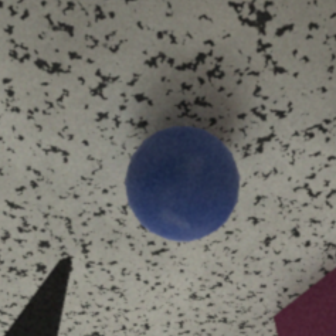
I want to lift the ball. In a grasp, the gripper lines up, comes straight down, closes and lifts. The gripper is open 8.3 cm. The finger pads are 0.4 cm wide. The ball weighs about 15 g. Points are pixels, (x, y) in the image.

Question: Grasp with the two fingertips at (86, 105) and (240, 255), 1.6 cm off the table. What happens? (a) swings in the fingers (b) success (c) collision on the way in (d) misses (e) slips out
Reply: b
